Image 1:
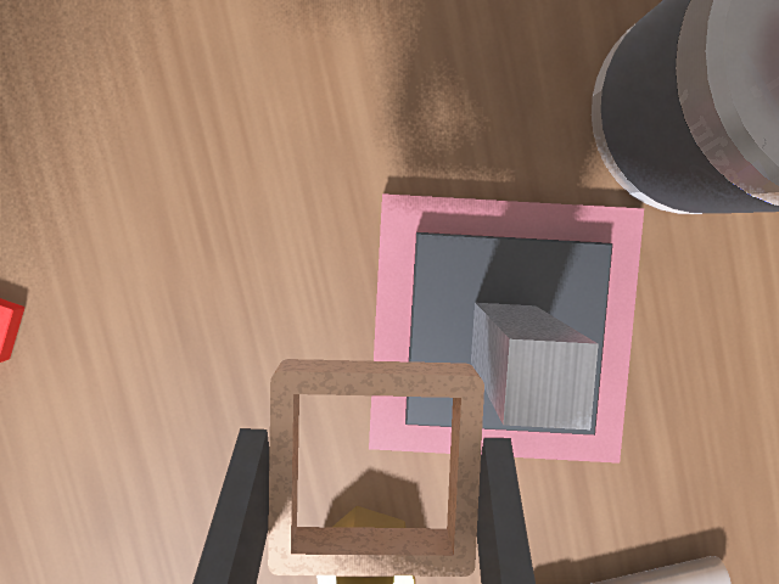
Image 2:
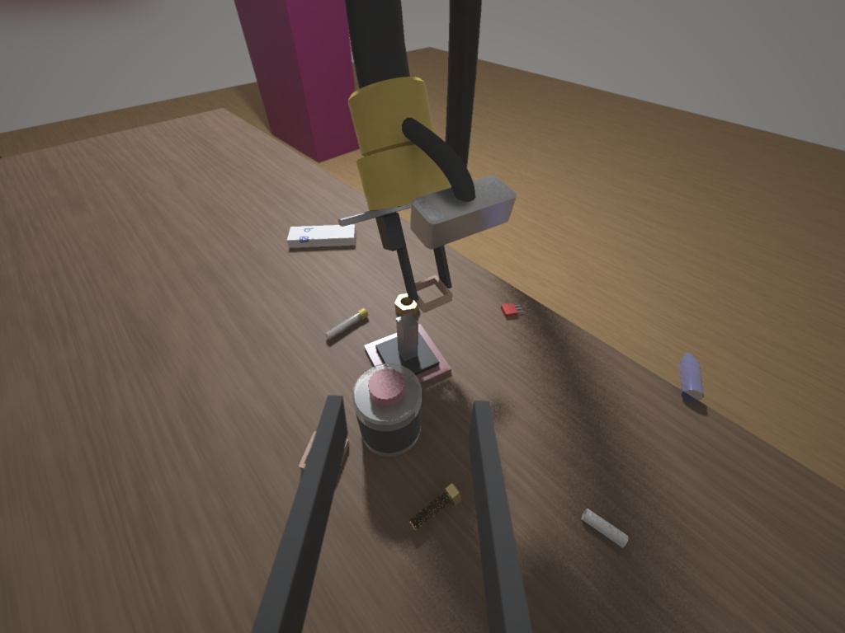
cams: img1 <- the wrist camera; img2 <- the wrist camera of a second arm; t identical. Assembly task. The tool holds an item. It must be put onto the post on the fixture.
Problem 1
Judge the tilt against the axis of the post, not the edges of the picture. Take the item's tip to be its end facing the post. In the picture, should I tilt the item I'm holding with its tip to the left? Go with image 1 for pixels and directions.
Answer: No
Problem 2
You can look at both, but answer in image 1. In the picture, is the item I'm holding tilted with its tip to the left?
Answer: Yes
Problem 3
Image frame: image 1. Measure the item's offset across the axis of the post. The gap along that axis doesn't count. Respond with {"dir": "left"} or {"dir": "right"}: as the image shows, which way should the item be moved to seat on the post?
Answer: {"dir": "right"}
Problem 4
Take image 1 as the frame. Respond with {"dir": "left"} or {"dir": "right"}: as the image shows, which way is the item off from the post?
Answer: {"dir": "left"}
